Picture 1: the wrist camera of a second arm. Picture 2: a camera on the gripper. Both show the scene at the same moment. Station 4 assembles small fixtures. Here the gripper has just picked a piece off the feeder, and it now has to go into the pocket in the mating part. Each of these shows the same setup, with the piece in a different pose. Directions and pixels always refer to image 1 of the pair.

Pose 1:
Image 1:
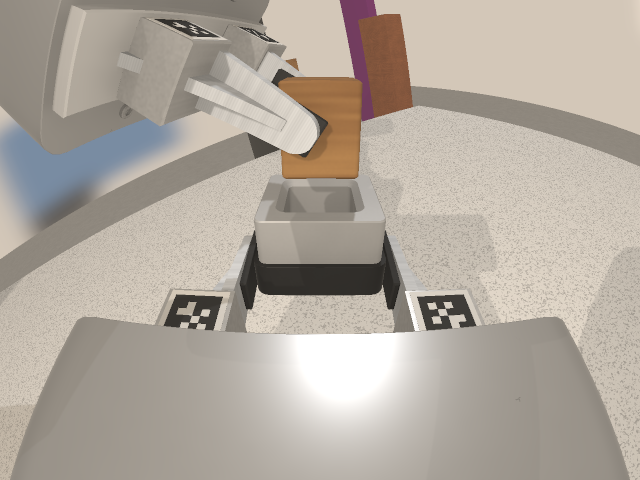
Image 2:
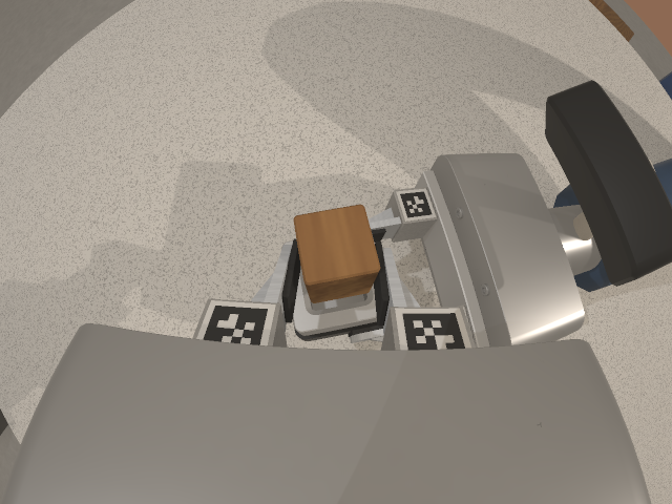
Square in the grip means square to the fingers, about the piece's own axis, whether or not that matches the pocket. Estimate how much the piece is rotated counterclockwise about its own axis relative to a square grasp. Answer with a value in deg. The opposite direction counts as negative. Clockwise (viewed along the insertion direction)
+13

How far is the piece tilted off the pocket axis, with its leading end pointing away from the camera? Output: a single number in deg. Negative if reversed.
0

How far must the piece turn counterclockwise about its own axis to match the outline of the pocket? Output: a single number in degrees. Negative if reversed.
0
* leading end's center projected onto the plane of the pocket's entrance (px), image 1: (320, 193)
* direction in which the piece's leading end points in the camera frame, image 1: [0.00, 0.84, 0.54]

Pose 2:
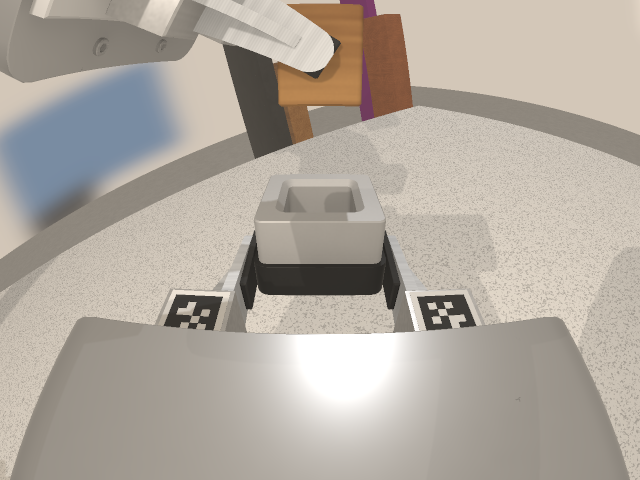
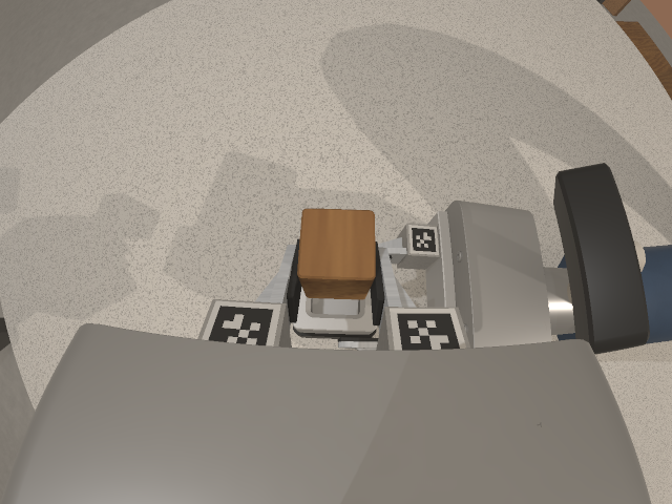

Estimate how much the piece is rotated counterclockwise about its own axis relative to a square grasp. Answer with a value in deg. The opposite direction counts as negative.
0

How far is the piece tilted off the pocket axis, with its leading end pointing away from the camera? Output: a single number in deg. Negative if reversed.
0

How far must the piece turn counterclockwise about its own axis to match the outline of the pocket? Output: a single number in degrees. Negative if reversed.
0
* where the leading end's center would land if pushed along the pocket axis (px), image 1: (319, 193)
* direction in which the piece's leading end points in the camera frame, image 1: [0.00, 0.84, 0.54]

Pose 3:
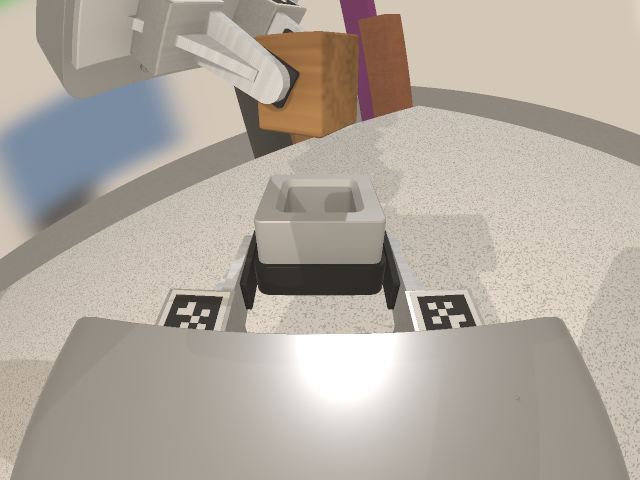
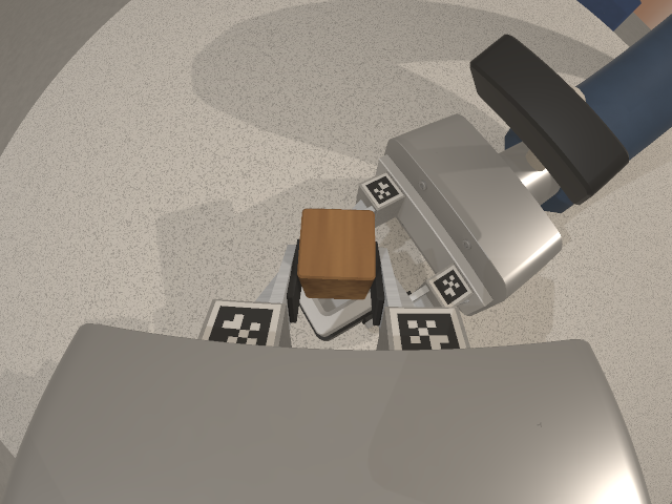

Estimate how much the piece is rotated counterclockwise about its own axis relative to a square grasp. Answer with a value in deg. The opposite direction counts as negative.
0

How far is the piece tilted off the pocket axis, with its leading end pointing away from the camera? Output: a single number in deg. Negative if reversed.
+3

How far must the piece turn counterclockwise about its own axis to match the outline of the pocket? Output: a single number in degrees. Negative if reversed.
+32
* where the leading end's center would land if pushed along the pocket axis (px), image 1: (310, 193)
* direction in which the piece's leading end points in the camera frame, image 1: [0.00, 0.81, 0.59]

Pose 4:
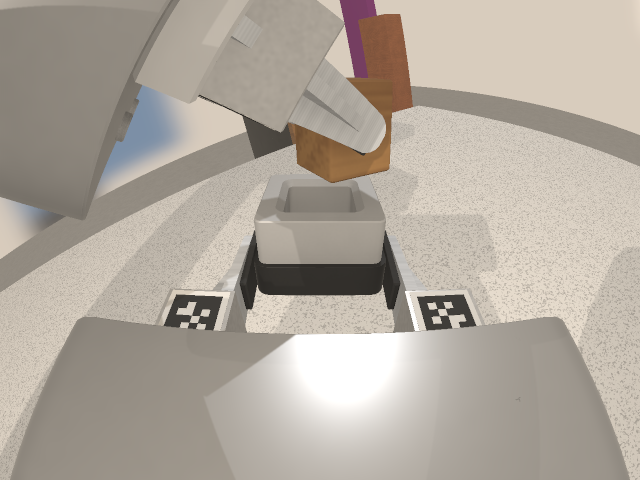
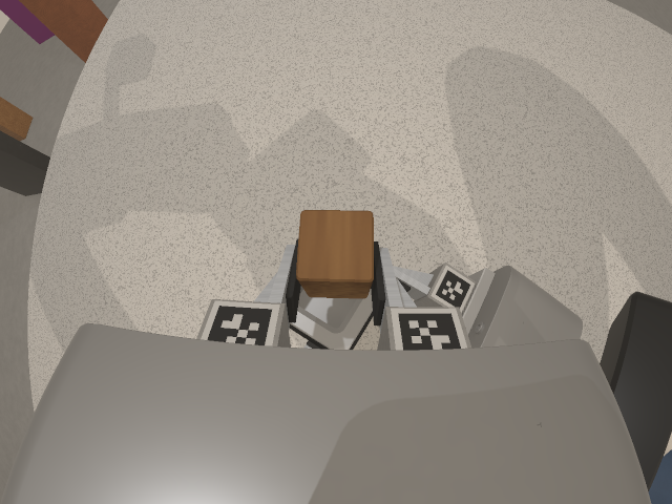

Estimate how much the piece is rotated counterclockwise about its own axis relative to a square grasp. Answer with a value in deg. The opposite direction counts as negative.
0

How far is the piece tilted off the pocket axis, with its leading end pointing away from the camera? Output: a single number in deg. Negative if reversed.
-1

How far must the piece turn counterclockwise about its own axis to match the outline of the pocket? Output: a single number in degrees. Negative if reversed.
-30
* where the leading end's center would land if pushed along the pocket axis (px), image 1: (341, 194)
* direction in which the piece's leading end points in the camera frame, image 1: [0.03, 0.85, 0.53]
